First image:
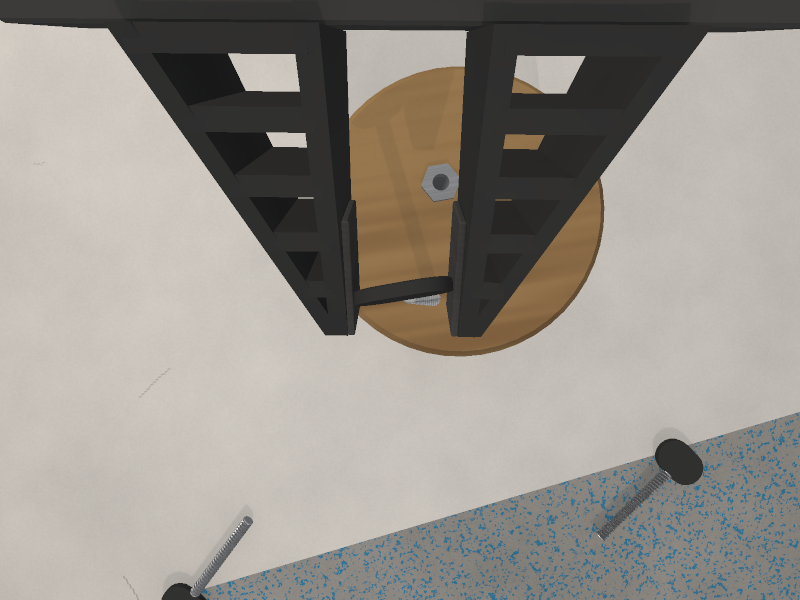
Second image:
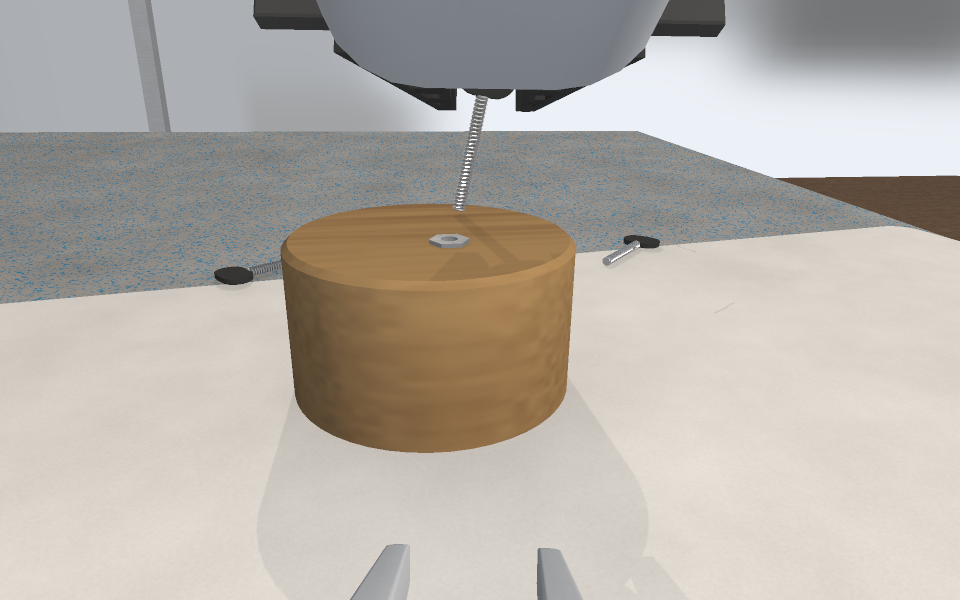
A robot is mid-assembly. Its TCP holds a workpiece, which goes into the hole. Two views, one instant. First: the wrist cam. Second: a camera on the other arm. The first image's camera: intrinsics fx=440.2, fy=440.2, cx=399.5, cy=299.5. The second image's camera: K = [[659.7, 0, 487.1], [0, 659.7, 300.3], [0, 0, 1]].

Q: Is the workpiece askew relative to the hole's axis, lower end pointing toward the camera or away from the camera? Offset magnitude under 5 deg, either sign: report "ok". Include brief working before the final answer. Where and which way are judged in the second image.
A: If it were straight, the workpiece would be seen about 77° from end-on
It's seen about 74° from end-on
Its upper end leans 77 - 74 = 3° toward the camera, so its lower end points away from the camera
Answer: ok
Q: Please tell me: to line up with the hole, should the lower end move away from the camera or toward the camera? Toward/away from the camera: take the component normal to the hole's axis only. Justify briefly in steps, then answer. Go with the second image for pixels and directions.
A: The second image: lower end at [458, 209], hole at [449, 238]
The first image: lower end at [433, 298], hole at [440, 182]
Let g be the gap along the axis, d the offset away from the second image's camera, and s the offset to the right in the second image
s ≈ 2.6 mm
In the second image it looks 8.9 mm out along the axis: 0.96 g + 0.27 d = 8.9
In the first image it looks -28.7 mm out along the axis: 0.25 g - 0.91 d - 0.34 s = -28.7
Solving: g = 0.6 mm, d = 30.7 mm
Answer: toward
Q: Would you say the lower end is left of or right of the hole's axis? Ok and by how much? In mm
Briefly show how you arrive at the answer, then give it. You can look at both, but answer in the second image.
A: Lower end at [458, 209], hole at [449, 238]
Gap along the axis ≈ 0.5 mm
Pushed straight in, it lands at [458, 210]
Its miss has a component of 9.2 px right
Scale that way ≈ 3.56 px/mm
Offset = 9.2 / 3.56 = 2.6 mm
Answer: right, 2.6 mm
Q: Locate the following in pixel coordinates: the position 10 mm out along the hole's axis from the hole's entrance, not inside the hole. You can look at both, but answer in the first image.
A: [444, 172]
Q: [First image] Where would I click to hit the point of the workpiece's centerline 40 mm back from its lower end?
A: [402, 291]
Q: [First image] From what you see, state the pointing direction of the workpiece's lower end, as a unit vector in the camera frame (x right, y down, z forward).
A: [0.21, 0.03, 0.98]
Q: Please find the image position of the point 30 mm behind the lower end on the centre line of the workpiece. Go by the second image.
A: [479, 109]
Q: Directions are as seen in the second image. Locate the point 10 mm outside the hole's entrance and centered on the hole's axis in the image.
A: [449, 200]
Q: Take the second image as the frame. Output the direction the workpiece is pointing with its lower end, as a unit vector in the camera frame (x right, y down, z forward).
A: [-0.22, 0.89, 0.39]
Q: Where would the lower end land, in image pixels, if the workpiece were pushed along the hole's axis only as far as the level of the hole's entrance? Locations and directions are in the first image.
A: [433, 298]
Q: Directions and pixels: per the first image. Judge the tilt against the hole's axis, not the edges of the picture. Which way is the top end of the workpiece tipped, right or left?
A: It's tipped left.
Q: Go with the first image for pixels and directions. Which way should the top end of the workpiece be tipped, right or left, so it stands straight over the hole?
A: It should be tipped right.
